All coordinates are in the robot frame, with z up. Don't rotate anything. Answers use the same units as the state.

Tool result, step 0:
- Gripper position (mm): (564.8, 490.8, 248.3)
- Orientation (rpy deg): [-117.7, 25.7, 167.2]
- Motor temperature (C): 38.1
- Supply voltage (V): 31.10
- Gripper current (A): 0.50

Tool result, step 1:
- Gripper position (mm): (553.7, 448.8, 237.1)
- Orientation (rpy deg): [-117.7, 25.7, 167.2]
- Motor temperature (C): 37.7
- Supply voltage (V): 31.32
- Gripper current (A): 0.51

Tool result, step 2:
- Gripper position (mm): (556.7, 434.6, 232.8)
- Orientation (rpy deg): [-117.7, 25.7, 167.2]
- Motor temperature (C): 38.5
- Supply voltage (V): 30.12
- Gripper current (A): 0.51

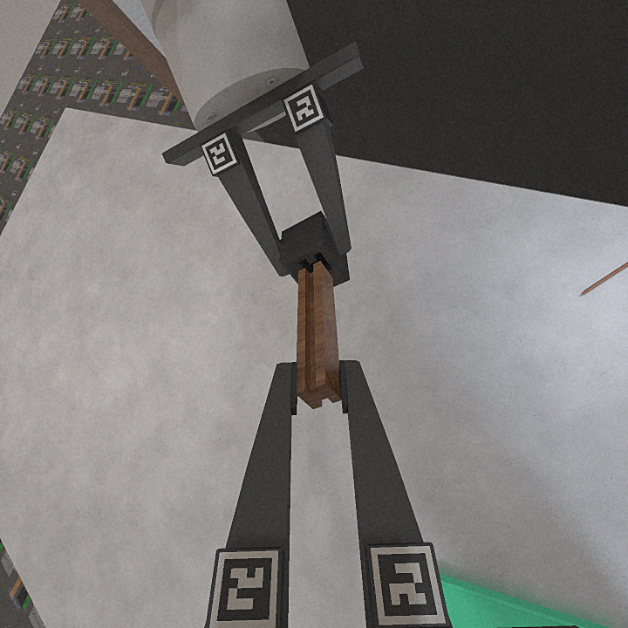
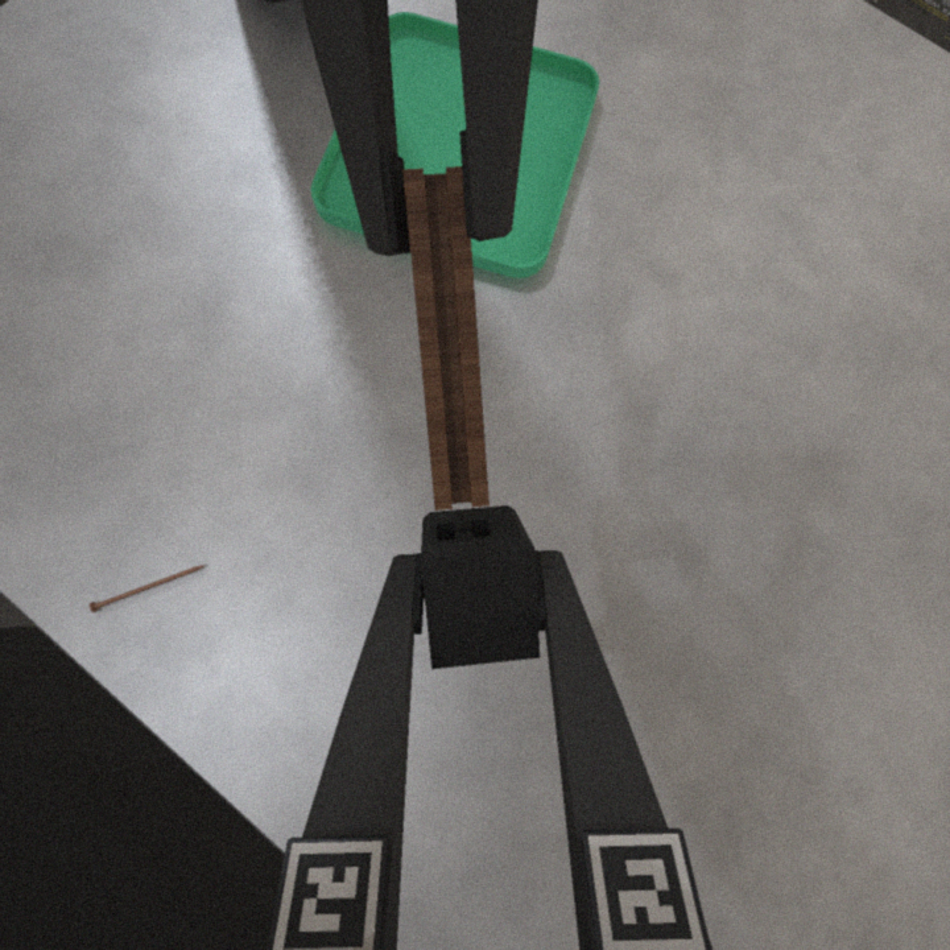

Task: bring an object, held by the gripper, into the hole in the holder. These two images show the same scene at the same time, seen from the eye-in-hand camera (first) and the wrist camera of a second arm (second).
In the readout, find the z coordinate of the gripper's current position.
232.8 mm

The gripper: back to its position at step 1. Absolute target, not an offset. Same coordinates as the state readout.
(553.7, 448.8, 237.1)
